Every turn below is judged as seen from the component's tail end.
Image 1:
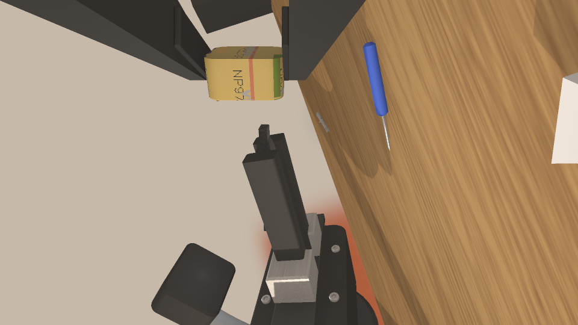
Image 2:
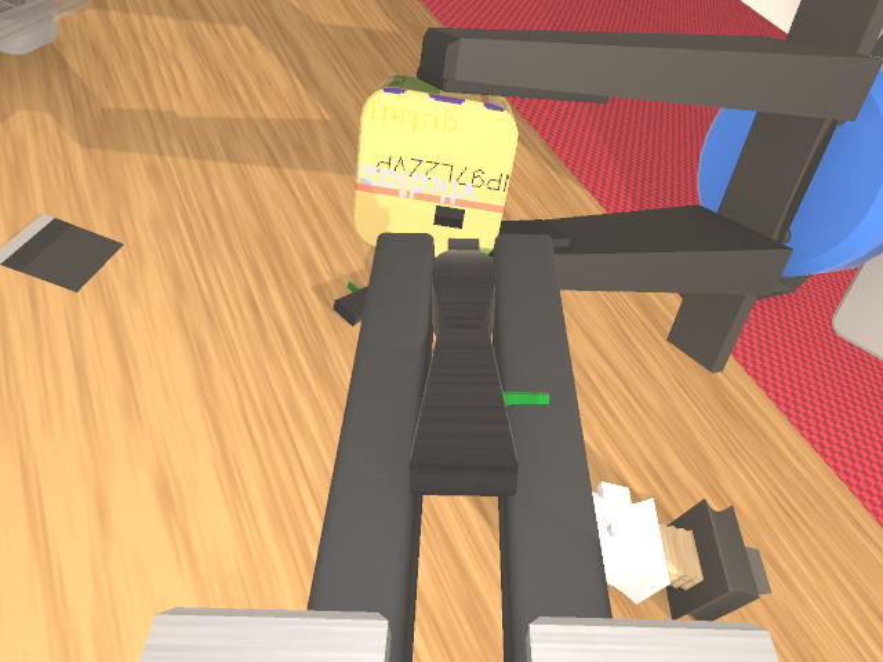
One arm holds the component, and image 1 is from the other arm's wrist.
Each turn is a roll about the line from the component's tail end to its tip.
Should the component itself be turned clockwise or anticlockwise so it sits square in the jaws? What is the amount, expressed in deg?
0°
